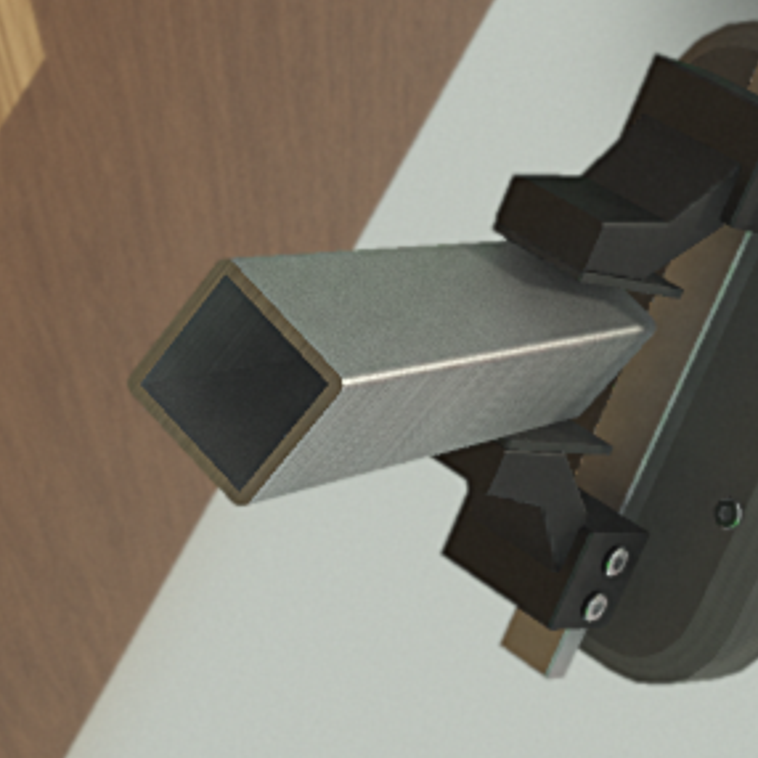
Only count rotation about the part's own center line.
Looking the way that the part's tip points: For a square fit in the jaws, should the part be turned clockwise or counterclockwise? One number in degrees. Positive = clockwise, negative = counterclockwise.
19
